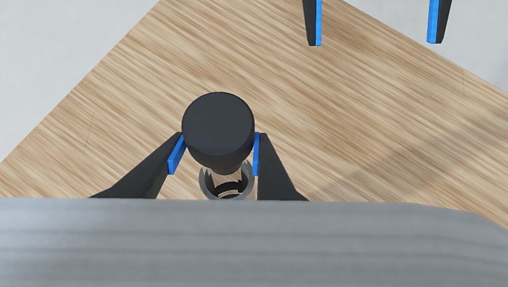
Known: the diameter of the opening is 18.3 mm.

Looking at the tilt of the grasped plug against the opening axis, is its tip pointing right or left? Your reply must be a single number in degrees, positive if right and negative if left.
1
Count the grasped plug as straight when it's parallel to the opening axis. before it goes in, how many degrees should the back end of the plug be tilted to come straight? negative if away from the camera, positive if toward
-2°
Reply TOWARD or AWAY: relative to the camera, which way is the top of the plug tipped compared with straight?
TOWARD
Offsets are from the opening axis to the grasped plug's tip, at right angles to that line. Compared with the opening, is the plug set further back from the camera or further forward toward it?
Further back
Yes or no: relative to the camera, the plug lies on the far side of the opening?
Yes
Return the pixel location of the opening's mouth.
(226, 177)
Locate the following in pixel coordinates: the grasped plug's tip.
(224, 158)
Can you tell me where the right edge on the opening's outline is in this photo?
(248, 173)
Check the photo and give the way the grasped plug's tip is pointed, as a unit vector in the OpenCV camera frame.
[0.00, 0.35, 0.94]
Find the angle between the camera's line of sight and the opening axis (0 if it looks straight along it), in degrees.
19
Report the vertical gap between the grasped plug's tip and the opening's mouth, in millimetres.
11.4
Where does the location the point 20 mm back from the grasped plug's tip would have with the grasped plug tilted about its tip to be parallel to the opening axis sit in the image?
(221, 137)
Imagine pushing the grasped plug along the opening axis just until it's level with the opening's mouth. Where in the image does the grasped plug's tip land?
(226, 168)
